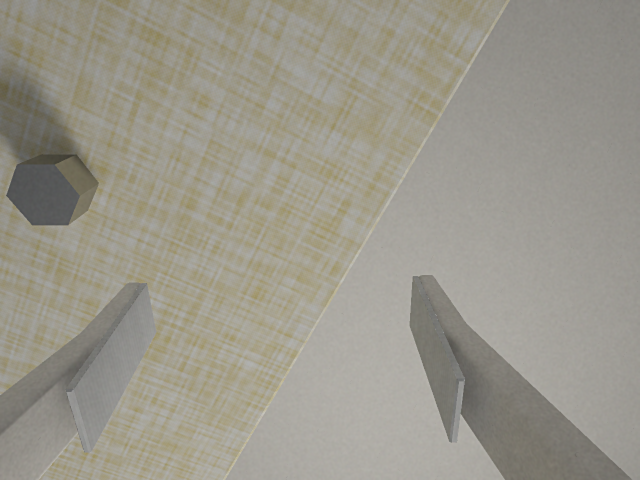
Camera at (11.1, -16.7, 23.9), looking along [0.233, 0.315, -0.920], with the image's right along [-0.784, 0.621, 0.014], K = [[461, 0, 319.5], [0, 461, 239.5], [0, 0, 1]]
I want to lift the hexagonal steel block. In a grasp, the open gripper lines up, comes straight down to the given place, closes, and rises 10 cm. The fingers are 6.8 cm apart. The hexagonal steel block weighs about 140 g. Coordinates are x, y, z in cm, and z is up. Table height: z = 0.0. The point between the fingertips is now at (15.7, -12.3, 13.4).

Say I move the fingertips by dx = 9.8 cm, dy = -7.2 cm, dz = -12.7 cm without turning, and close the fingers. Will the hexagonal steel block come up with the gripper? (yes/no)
yes

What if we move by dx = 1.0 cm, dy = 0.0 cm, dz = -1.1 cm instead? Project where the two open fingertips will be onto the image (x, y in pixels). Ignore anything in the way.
(141, 307) and (376, 301)

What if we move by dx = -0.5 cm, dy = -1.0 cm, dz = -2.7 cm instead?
(168, 231) and (388, 225)

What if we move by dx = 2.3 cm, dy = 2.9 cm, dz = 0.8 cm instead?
(163, 438) and (407, 431)

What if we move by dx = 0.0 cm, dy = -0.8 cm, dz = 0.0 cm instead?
(131, 286) and (394, 279)
